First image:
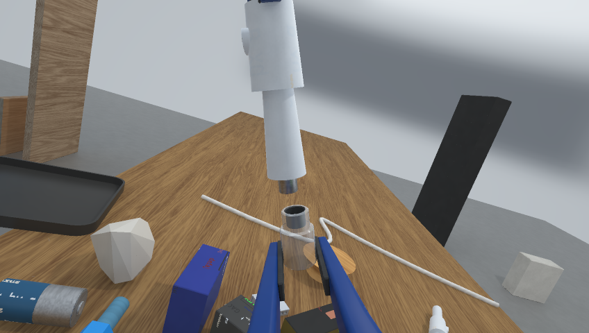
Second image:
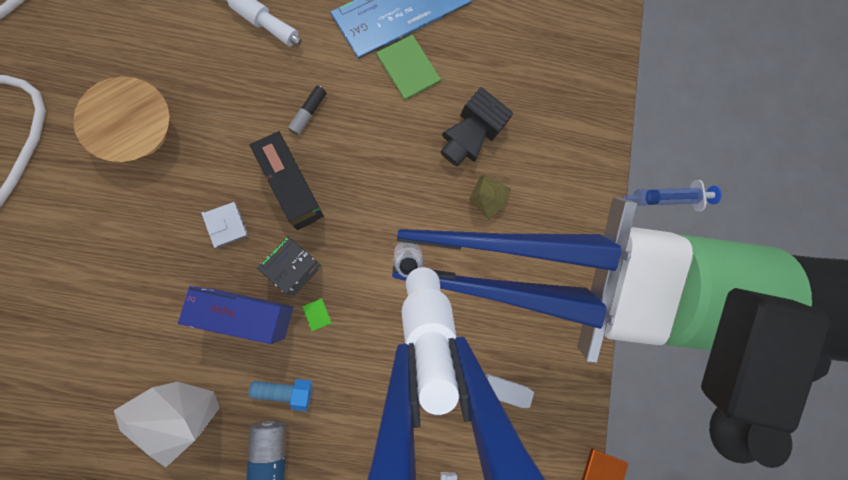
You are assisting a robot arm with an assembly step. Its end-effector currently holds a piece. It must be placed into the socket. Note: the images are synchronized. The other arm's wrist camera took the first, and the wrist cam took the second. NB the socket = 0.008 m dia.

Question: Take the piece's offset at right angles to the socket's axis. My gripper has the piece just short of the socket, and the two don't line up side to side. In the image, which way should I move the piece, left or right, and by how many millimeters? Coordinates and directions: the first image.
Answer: Right, 2 mm

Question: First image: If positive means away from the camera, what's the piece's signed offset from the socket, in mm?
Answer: -6 mm

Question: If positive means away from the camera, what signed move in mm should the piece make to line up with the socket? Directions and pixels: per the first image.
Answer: +6 mm
